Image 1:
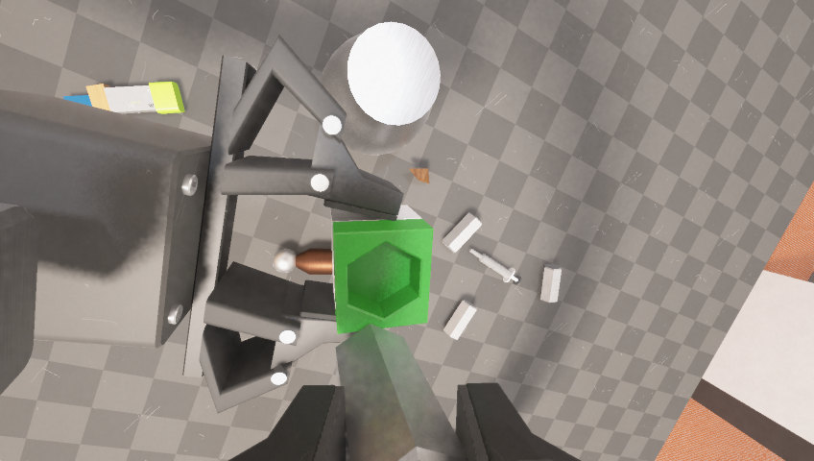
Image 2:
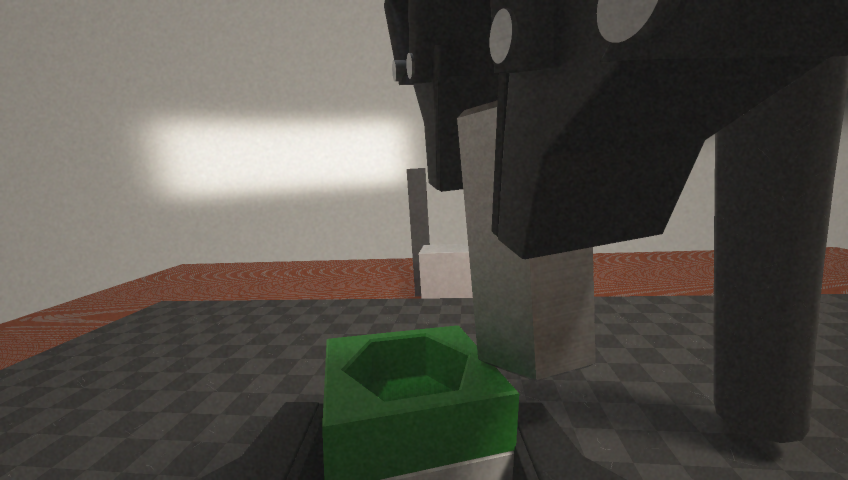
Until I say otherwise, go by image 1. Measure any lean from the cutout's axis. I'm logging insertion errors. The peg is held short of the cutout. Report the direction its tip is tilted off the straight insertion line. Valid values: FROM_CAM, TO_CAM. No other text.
FROM_CAM
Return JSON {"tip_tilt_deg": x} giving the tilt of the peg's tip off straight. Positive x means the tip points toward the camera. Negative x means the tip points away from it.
{"tip_tilt_deg": -6}
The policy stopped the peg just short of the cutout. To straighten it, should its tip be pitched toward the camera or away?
Its tip should be pitched toward the camera.
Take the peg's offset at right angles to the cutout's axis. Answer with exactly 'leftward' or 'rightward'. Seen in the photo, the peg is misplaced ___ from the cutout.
leftward
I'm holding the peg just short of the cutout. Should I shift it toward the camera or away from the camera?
I should shift it toward the camera.
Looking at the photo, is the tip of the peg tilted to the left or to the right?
To the left.
